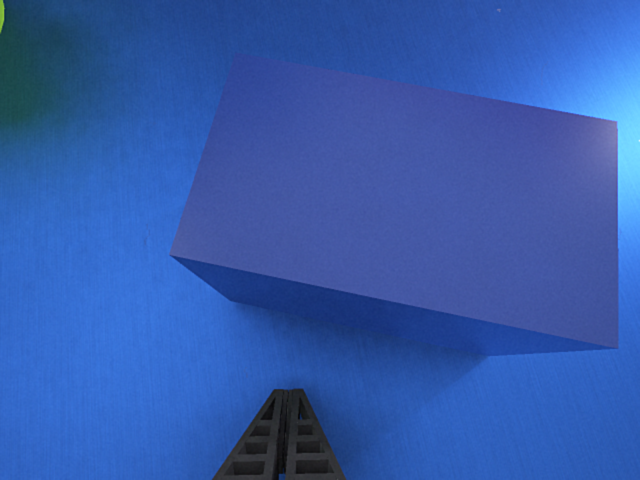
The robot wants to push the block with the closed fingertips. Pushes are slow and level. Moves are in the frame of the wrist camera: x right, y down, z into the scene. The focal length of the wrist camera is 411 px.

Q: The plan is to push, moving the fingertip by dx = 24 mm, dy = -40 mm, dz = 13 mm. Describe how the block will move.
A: It slides along with almost no turn.

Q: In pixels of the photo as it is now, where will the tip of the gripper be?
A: [355, 278]

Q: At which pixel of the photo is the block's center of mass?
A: [383, 229]
